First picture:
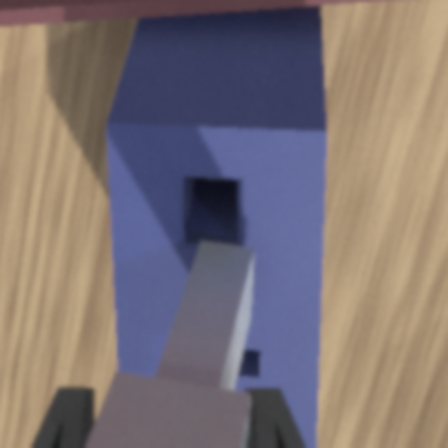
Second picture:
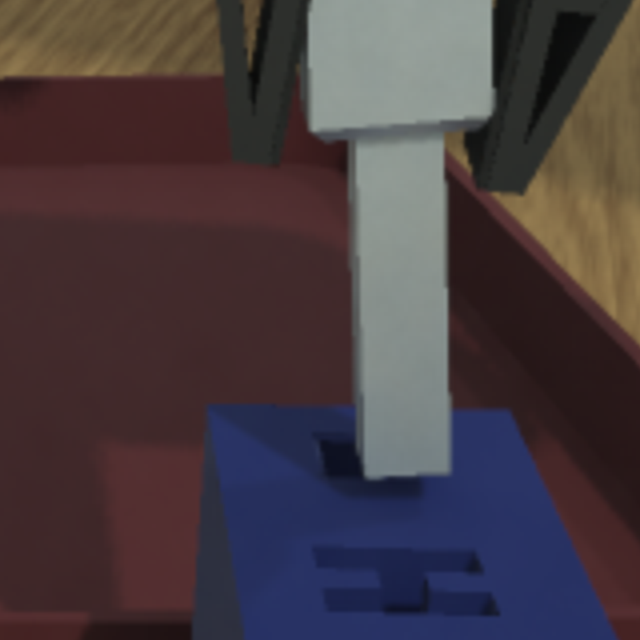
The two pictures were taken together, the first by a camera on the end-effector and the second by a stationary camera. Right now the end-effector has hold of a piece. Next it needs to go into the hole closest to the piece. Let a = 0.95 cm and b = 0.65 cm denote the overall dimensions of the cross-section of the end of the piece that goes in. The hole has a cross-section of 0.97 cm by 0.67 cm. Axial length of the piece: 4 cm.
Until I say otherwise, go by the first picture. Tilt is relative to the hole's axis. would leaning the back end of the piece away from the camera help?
yes
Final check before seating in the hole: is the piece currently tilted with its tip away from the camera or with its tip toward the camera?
It is tilted with its tip 5° away from the camera.
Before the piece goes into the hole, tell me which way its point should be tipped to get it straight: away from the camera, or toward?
Toward
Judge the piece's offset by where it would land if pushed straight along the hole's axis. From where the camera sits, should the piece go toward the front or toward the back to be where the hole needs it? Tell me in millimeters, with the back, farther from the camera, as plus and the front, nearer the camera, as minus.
-7.2 mm
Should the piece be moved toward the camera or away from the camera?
toward the camera
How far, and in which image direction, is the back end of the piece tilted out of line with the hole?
6° to the left
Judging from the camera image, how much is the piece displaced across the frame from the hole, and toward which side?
2.7 mm toward the right
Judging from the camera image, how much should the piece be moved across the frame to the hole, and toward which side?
2.7 mm toward the left
